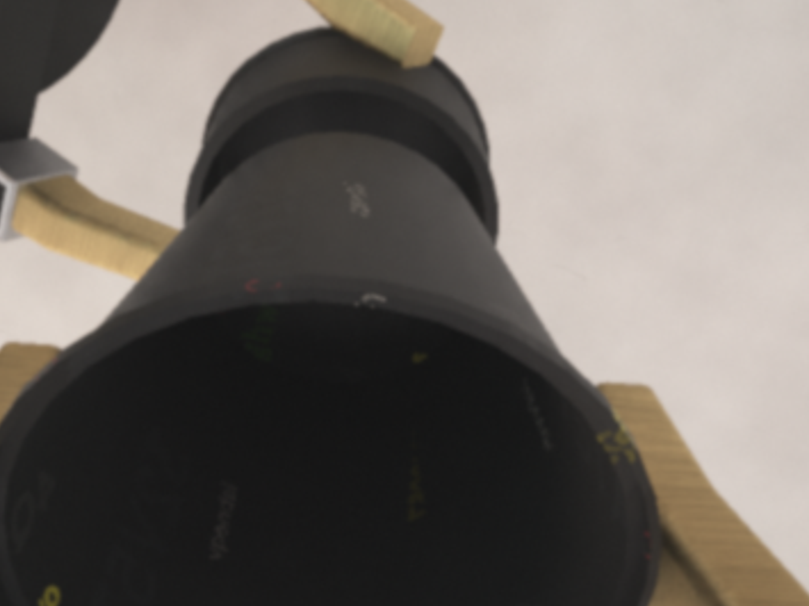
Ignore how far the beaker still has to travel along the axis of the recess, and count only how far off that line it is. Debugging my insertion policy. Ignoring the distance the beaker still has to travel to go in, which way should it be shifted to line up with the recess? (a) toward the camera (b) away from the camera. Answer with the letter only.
b
